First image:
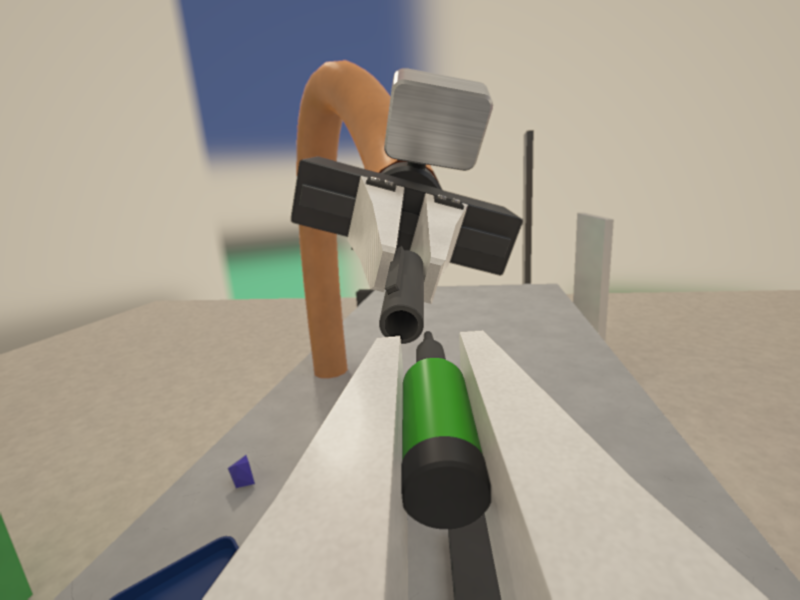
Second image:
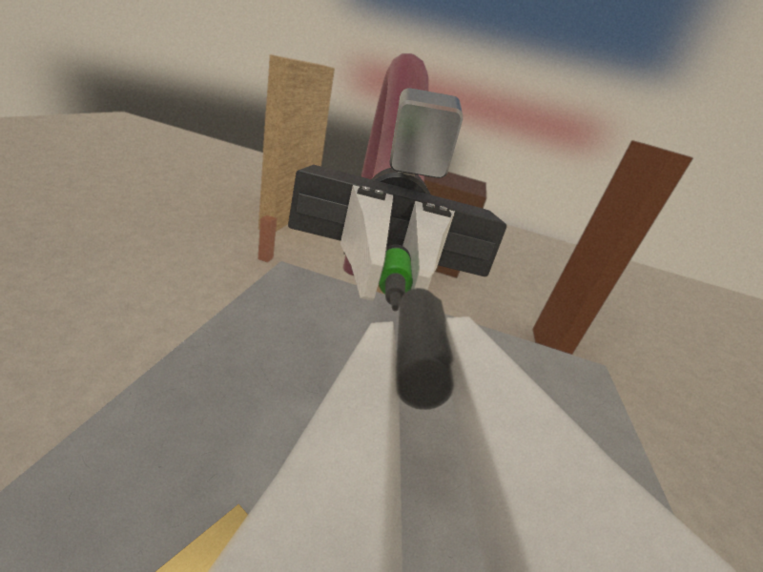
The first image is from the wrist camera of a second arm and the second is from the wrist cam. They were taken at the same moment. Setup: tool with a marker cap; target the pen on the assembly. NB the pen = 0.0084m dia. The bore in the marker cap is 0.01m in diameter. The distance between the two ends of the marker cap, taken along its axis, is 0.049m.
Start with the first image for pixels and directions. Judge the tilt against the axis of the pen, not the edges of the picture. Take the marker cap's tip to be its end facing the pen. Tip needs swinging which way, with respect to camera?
Toward the camera.
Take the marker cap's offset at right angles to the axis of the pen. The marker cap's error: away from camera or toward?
Toward the camera.
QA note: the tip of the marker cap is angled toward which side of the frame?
Left
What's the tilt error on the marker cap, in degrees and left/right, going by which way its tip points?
2° left
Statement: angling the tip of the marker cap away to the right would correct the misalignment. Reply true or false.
true
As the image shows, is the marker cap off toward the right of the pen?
No
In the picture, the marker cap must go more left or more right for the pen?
More right
